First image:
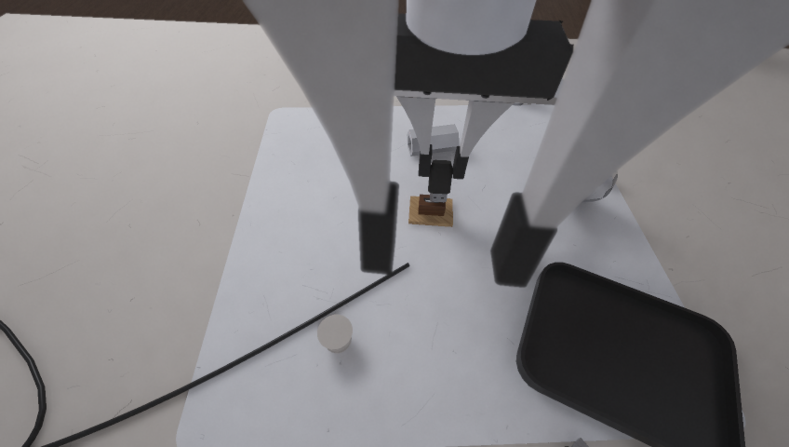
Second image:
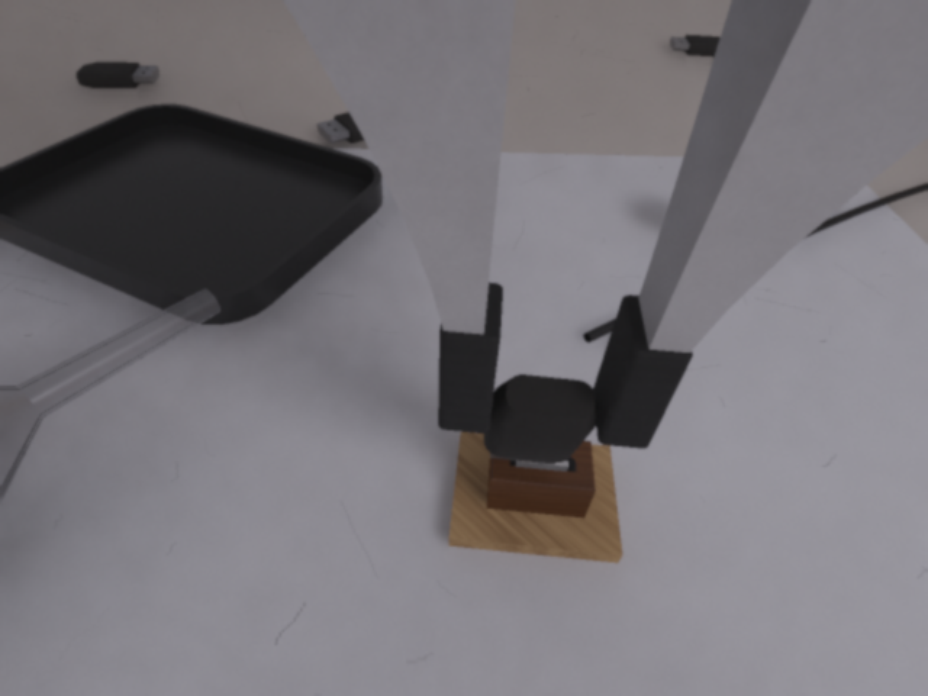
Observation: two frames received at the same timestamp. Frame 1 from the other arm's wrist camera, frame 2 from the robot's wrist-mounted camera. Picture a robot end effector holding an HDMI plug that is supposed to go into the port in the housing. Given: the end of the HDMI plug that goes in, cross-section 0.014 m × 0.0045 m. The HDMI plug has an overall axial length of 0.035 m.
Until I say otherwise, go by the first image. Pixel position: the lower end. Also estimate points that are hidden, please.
x=438, y=200

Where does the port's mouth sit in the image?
x=432, y=200

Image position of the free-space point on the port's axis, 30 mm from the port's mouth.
x=436, y=175

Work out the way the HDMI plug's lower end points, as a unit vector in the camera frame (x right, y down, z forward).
[-0.01, 0.82, 0.57]

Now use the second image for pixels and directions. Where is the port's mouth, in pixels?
x=542, y=459

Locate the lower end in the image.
x=522, y=451

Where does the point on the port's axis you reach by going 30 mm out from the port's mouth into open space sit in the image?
x=567, y=366

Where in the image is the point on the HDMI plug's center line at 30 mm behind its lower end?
x=545, y=406

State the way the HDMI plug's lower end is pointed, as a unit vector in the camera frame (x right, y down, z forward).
[-0.03, 0.42, 0.91]

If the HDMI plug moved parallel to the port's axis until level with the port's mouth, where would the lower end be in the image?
x=522, y=453

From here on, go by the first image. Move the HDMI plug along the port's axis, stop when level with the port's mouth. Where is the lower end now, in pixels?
x=437, y=201

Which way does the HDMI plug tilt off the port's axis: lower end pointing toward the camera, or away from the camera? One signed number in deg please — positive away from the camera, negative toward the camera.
-18.9

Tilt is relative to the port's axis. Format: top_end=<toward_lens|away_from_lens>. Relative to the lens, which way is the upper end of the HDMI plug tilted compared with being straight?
top_end=away_from_lens

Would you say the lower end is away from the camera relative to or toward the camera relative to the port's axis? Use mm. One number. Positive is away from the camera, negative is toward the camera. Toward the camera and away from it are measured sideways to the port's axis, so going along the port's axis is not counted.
0

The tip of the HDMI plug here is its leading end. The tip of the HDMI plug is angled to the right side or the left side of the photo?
It is angled to the right side.

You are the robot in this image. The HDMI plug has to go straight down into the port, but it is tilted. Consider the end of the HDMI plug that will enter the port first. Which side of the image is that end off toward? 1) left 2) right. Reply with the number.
2

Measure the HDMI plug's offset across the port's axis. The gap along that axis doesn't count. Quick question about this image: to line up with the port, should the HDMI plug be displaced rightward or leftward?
It should be displaced leftward.

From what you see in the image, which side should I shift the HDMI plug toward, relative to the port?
The left

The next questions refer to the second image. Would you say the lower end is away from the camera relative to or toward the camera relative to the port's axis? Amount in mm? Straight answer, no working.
0 mm

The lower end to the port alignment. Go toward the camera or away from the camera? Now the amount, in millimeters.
0 mm
